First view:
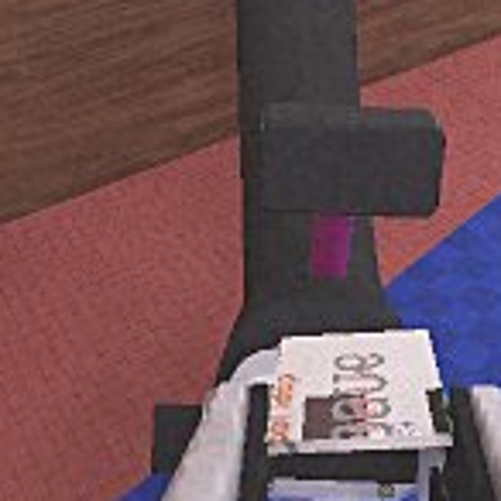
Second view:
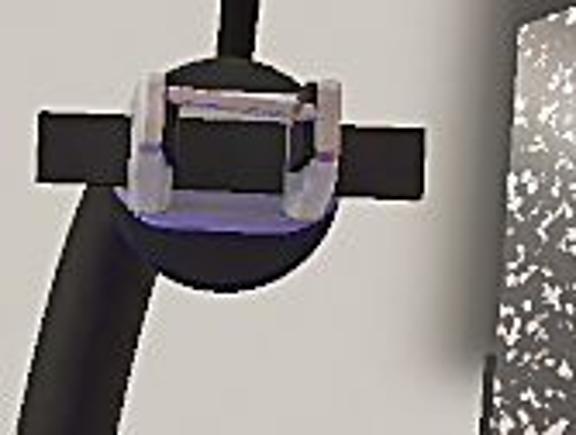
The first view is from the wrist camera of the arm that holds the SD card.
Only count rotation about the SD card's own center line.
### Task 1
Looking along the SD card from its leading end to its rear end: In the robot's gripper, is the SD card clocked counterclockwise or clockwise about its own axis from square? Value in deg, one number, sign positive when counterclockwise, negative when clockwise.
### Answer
-5
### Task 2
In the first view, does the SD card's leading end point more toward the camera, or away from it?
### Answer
away
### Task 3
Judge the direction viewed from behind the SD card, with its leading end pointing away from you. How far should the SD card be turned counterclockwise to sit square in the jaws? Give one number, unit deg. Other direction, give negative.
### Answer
-5
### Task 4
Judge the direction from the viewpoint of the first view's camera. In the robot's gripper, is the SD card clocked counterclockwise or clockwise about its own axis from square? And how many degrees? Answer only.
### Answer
counterclockwise, 5°
